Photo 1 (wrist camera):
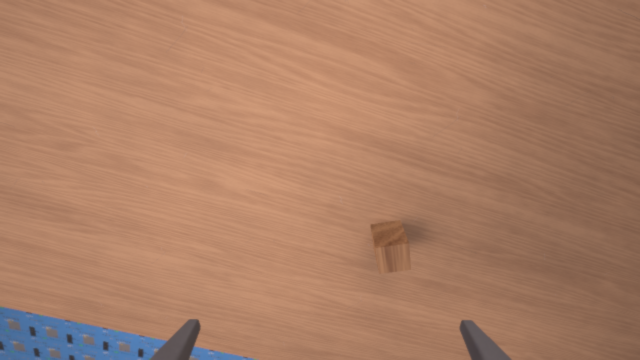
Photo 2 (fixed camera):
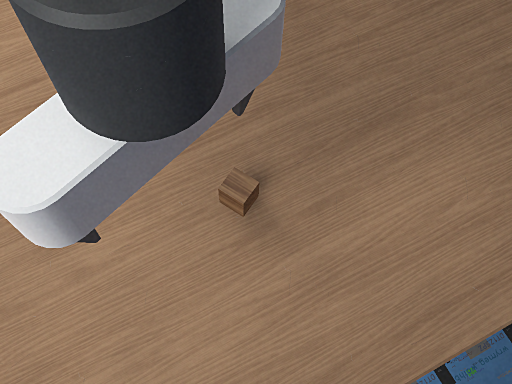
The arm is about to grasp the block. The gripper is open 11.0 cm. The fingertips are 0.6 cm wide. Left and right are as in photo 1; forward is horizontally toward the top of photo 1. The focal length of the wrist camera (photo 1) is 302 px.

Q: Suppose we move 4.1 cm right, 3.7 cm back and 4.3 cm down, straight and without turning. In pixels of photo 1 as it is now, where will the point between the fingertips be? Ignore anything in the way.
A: (395, 302)

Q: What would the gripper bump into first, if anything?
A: Nothing
